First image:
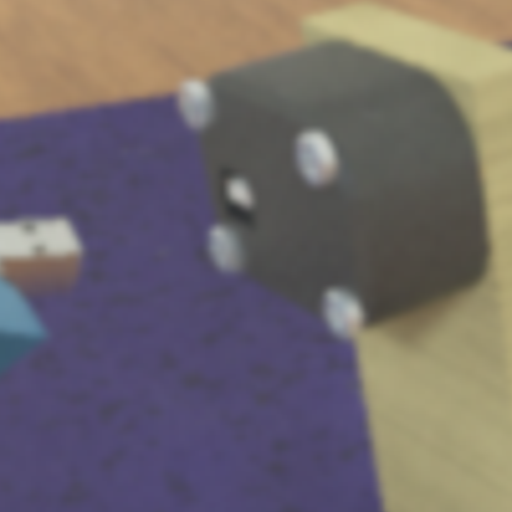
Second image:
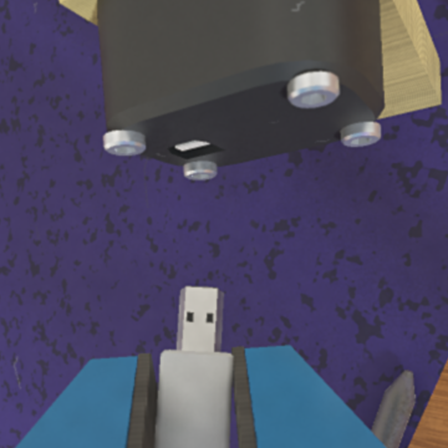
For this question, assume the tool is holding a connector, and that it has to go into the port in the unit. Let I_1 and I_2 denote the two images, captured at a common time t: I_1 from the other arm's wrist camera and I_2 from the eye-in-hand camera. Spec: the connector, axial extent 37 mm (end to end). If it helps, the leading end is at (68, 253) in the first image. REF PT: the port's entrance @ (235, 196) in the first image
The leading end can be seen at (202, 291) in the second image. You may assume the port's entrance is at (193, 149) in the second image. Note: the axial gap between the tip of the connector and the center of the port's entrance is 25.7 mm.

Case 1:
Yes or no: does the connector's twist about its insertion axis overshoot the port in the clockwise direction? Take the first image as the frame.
Yes
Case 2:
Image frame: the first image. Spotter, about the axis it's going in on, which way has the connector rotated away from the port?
Clockwise
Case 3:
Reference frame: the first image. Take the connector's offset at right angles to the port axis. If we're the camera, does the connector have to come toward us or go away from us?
toward us
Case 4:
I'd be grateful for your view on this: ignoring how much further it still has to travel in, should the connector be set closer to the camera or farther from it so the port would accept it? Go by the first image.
closer
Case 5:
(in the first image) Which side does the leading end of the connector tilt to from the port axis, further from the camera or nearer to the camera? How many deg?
6.1° further
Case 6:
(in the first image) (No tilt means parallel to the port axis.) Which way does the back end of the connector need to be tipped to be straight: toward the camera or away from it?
The back end needs to be tipped away from the camera.
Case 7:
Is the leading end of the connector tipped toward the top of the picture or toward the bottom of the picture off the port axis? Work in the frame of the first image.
down
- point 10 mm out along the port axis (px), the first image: (173, 217)
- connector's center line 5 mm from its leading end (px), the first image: (32, 256)
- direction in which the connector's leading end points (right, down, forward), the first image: [0.75, -0.14, 0.64]
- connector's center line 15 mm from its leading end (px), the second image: (197, 371)
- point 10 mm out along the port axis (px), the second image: (197, 205)
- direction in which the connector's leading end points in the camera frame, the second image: [0.04, -0.99, 0.17]
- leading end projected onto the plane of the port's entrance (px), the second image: (192, 151)
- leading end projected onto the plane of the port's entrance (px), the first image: (234, 198)
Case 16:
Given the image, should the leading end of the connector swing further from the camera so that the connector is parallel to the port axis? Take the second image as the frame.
no
